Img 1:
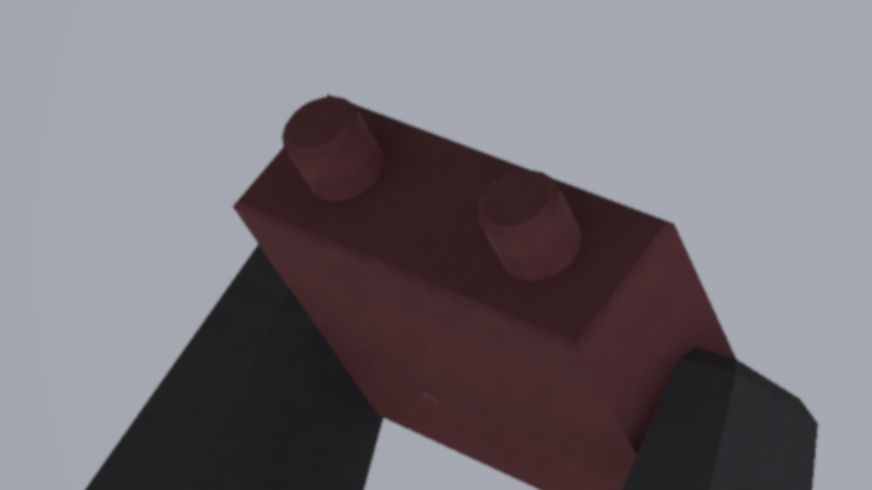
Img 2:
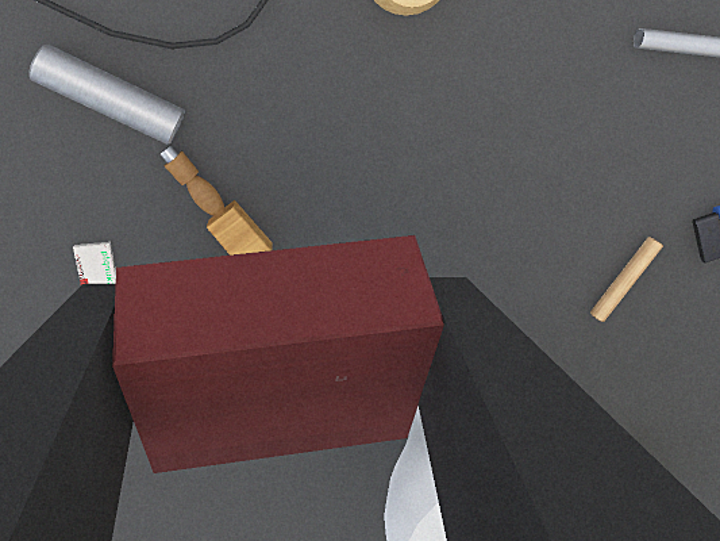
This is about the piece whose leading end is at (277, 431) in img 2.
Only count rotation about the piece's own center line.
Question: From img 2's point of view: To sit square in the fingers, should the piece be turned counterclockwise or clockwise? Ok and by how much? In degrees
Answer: clockwise, 6°

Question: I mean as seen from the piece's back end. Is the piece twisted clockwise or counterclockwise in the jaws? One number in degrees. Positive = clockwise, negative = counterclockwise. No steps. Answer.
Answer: -6

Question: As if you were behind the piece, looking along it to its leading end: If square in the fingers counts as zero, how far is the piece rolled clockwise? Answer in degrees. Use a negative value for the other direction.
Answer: -6

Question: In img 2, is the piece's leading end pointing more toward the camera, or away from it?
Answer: away

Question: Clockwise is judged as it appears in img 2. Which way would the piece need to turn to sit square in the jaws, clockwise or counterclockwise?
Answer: clockwise
